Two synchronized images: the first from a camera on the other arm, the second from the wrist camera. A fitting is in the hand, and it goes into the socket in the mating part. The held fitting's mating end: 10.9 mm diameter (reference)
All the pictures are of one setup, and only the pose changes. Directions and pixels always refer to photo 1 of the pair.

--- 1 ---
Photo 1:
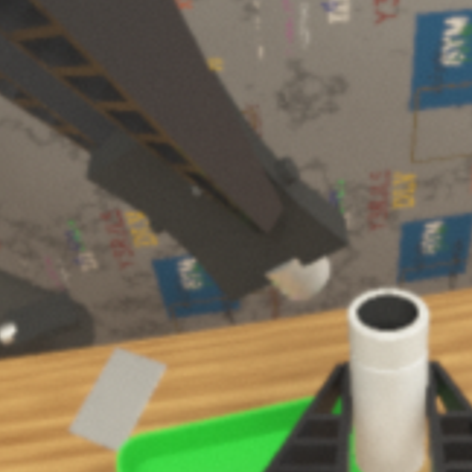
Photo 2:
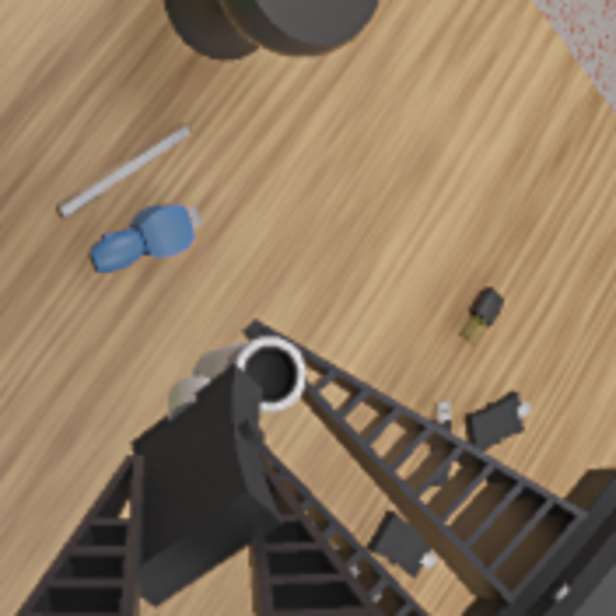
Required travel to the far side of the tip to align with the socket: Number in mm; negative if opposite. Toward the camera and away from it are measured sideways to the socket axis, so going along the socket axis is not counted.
-8.6
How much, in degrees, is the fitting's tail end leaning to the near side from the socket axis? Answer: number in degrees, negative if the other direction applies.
+16
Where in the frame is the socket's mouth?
(387, 312)
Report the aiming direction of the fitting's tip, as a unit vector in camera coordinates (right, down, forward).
[0.51, 0.55, 0.66]
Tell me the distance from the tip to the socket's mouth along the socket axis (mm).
3.0 mm

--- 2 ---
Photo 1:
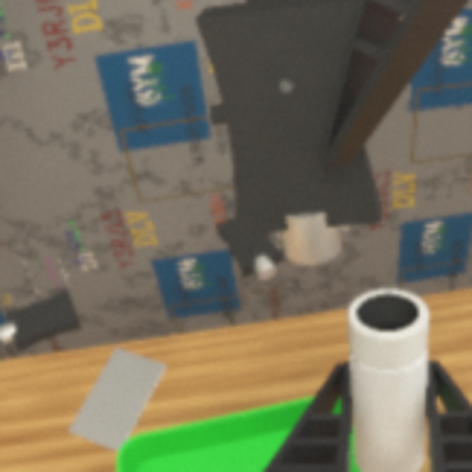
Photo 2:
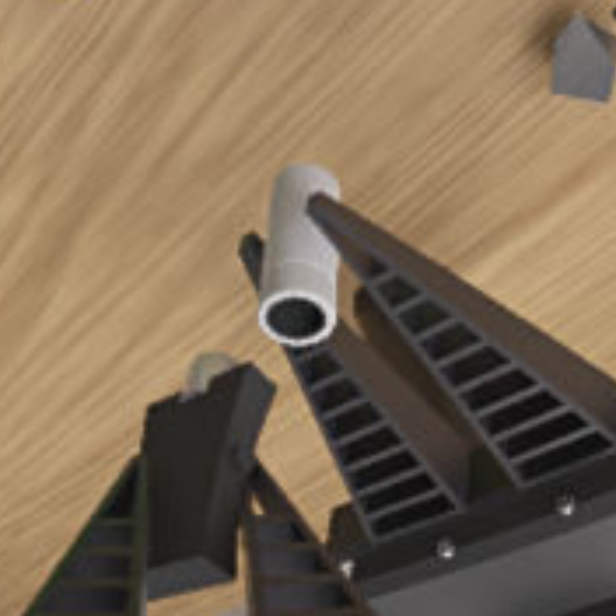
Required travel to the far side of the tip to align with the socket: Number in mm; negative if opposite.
-6.7
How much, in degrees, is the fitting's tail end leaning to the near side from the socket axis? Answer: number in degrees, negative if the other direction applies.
-3
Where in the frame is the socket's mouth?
(387, 312)
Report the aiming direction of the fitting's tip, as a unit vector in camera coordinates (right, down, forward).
[0.10, 0.86, 0.49]
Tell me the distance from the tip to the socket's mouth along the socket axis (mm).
10.6 mm
